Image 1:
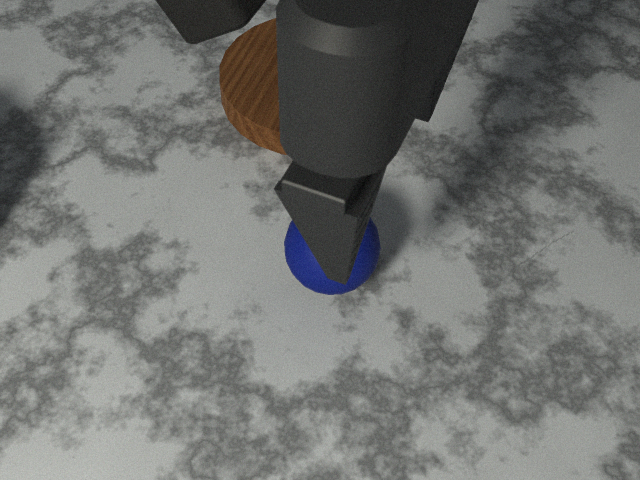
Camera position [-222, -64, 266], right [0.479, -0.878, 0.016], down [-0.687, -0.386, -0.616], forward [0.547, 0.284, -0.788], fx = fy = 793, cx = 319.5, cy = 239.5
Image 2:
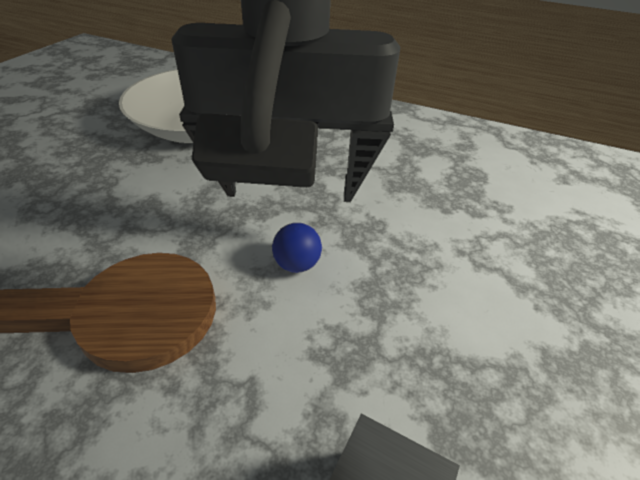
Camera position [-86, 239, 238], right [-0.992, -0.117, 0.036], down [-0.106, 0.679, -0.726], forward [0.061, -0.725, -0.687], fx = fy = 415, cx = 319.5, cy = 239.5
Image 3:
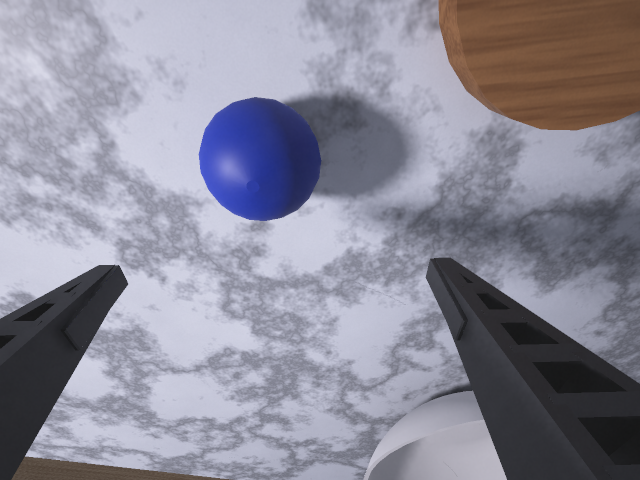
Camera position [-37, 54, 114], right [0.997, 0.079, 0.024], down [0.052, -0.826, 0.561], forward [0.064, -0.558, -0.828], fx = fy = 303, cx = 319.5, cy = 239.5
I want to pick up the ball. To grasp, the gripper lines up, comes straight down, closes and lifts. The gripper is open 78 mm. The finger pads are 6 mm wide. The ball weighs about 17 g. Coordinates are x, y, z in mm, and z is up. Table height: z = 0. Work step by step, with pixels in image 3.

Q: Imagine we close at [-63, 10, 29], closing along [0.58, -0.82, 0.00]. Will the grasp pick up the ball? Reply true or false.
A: Open fingertips: [108, 75] and [288, 279]
Their height above the table: 29 mm
Way in: clear.
The fingers overlap it by 4 mm from their tips.
They meet a corner or a slope.
That's too steep for friction to hold.
Answer: false
